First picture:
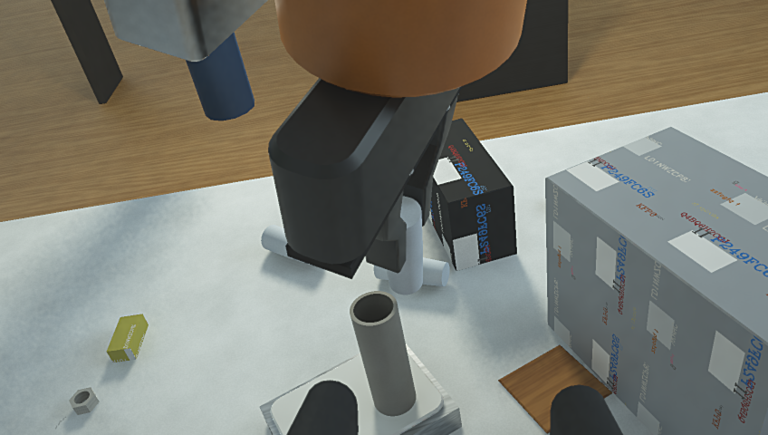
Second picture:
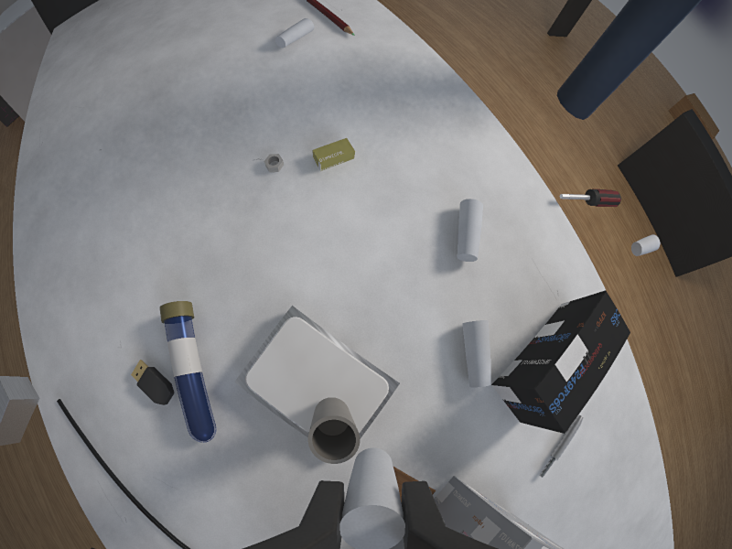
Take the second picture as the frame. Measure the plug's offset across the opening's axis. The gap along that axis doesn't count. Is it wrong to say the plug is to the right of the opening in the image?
No
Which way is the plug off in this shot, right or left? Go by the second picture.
It's off to the right.
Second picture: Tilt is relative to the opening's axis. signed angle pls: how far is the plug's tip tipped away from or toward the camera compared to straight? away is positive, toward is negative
-6°
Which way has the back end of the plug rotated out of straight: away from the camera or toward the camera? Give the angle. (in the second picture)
Away from the camera, 6°
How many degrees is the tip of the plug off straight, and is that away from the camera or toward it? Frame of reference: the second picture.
6°, toward the camera
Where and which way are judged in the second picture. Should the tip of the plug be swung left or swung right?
It should be swung left.
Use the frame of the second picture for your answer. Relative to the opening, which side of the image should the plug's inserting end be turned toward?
Left
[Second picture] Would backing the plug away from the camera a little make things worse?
Yes
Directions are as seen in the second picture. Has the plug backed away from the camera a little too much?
Yes
